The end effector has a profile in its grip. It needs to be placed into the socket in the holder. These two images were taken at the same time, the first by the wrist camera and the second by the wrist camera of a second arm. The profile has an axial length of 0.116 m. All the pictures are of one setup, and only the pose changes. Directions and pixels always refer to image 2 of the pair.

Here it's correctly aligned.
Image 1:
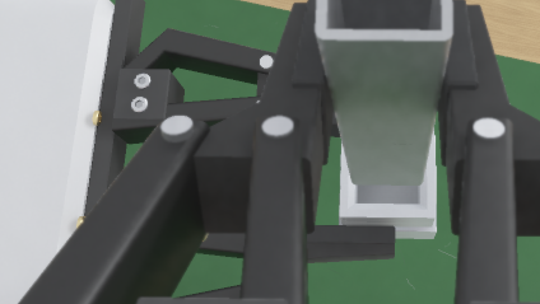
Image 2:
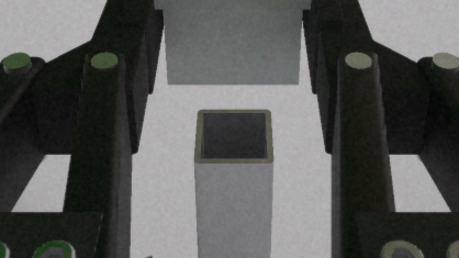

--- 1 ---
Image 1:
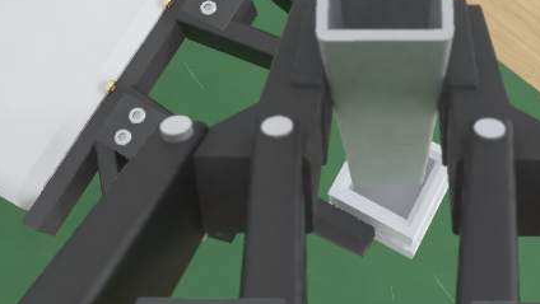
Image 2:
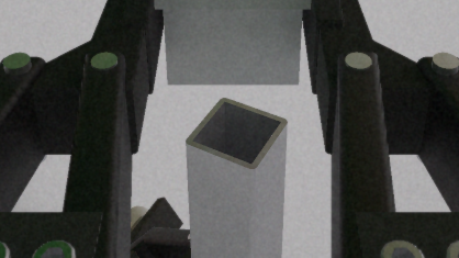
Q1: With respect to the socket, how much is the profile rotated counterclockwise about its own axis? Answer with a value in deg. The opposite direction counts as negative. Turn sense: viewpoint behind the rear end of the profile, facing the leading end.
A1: 28

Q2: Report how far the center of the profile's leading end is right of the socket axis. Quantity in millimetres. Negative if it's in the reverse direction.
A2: 0.9

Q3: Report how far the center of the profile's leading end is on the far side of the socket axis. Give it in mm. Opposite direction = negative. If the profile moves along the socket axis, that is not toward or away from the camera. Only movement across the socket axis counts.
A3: -2.1

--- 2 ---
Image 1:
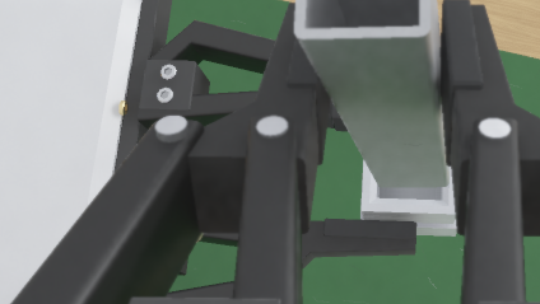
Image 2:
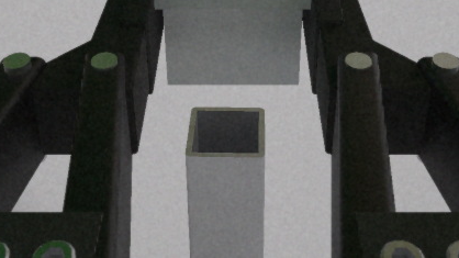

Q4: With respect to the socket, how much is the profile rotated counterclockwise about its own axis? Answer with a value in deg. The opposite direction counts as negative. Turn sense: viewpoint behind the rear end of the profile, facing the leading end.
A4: 2

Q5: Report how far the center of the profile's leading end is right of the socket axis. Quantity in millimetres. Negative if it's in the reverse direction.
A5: -1.9

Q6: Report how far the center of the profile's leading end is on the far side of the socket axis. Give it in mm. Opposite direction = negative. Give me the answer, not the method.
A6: 0.9
